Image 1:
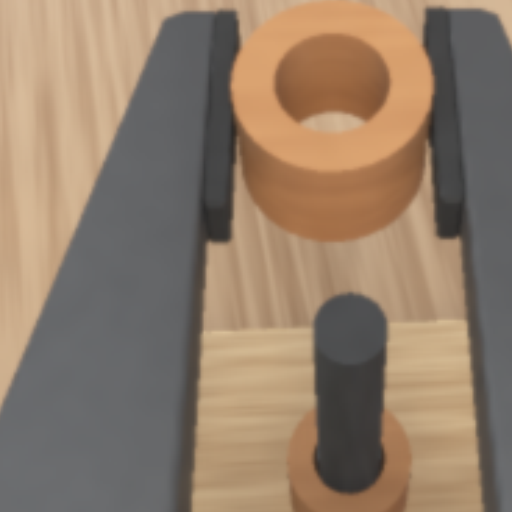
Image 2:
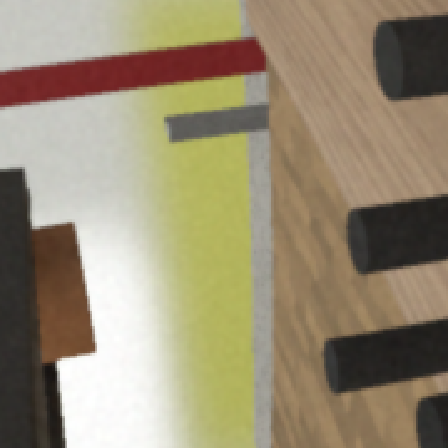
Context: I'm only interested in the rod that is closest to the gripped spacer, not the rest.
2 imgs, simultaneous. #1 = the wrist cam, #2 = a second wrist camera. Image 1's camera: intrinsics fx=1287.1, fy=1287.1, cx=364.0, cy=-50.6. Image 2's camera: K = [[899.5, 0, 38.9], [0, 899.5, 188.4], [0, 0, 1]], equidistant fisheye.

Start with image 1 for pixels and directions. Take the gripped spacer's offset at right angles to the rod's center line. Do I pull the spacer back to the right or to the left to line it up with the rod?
right

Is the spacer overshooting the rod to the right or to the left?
left

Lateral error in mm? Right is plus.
-2 mm

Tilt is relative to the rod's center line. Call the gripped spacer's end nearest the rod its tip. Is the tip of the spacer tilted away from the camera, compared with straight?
Yes

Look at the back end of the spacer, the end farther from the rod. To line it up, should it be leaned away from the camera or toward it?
Away

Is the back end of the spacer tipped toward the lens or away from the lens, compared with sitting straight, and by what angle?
Toward the lens, 2.9°
